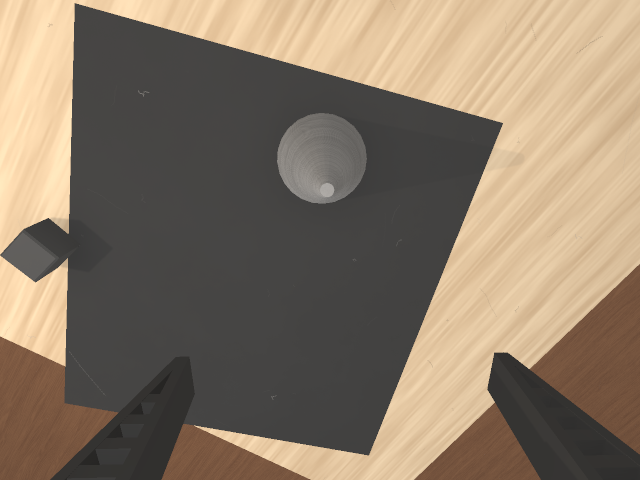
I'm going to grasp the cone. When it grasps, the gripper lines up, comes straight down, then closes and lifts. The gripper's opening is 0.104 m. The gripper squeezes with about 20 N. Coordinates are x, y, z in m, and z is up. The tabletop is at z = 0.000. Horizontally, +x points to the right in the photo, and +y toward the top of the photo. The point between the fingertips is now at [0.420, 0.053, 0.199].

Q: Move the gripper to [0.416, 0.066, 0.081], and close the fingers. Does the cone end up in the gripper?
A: No.

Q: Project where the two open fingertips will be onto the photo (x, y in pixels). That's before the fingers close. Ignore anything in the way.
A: [240, 228] and [405, 227]

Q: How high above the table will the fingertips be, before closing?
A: 0.081 m

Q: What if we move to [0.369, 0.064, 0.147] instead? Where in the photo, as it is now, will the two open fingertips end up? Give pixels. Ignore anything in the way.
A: [111, 279] and [337, 277]

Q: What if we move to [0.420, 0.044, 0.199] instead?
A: [194, 394] and [487, 389]
